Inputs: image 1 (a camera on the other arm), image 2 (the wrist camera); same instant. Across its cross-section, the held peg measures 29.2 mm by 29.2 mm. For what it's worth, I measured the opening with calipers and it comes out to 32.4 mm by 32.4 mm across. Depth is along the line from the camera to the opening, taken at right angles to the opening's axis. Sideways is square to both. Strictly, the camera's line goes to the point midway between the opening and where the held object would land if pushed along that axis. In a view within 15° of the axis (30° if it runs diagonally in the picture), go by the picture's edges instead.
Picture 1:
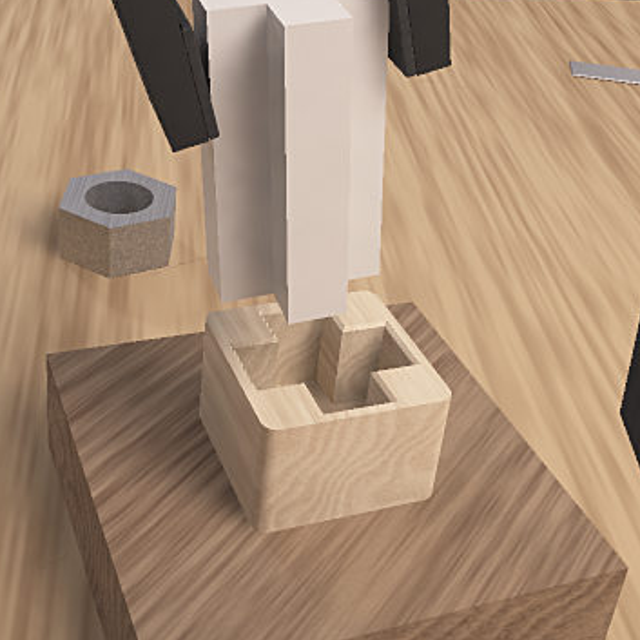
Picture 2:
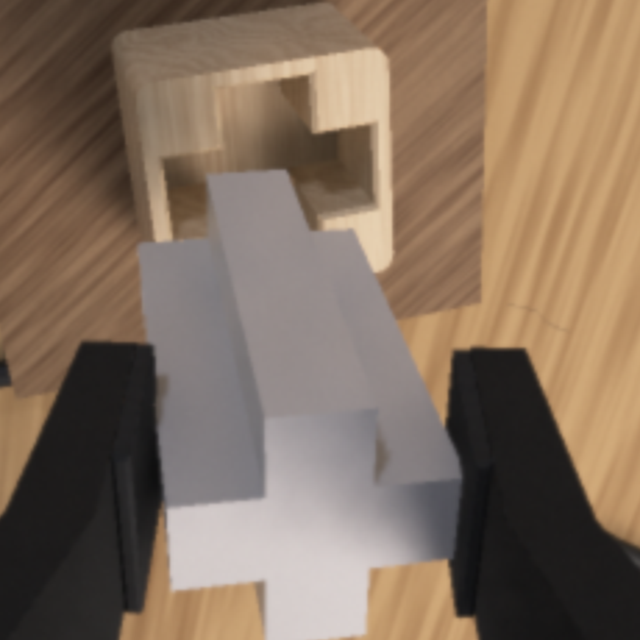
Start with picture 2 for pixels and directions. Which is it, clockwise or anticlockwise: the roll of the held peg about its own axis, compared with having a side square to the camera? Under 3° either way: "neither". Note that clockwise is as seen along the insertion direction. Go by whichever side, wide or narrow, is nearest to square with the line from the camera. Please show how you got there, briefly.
Across its tip, its midline runs from (139, 277) to (352, 262)
Square to the camera, that would run from (143, 297) to (350, 242)
So it's rolled about 12° clockwise
=> Clockwise
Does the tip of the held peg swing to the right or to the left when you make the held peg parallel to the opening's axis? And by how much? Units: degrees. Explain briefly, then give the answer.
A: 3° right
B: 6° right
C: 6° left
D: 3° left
Tip at (247, 269)
50 mm back along its center line: (312, 510)
If it were straight, that would be at (364, 499)
The difference has a component of 50.0 px to the left
At about 9.96 px/mm, that's 50.0 / 9.96 = 5.0 mm
Its back end leans asin(5.0 / 50) = 6° that way, so its tip points to the right
=> C
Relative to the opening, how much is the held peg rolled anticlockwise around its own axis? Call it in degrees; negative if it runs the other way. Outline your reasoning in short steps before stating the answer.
Across its tip, its midline runs from (139, 277) to (352, 262)
Matched to the opening, that would run from (140, 284) to (352, 255)
So it's rolled about 4° clockwise
=> -4
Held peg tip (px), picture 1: (293, 272)
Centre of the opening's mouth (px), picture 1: (324, 353)
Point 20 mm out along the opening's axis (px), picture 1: (335, 266)
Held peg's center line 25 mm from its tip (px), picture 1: (291, 150)
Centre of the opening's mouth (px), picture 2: (273, 184)
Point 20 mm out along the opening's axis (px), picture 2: (310, 242)
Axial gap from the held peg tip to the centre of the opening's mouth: 21.0 mm
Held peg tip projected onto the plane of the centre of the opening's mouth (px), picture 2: (215, 205)
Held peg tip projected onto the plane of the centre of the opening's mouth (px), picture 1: (283, 366)
